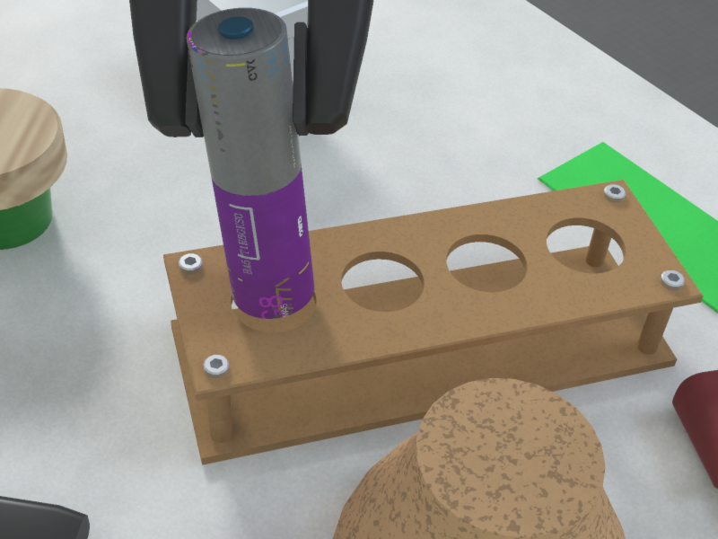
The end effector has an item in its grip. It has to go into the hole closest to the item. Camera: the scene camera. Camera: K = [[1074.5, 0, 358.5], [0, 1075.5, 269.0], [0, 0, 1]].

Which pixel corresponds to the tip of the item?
(273,291)

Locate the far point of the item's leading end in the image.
(273,263)

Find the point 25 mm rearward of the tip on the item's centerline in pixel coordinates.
(261,203)

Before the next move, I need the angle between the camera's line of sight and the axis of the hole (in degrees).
42 deg

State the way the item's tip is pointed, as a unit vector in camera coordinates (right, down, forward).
[0.05, 0.74, 0.67]

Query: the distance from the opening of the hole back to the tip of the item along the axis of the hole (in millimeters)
3.1 mm

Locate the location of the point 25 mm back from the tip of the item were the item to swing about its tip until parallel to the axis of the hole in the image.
(272,208)

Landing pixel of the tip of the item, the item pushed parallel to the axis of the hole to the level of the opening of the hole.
(273,300)

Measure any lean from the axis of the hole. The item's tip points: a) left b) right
b

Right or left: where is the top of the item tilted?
left

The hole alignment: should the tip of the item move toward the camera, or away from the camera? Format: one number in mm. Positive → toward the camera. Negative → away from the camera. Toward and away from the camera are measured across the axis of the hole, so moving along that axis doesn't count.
-0.1

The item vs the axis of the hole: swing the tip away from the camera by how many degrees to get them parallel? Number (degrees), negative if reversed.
4

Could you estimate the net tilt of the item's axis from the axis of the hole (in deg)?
7 deg
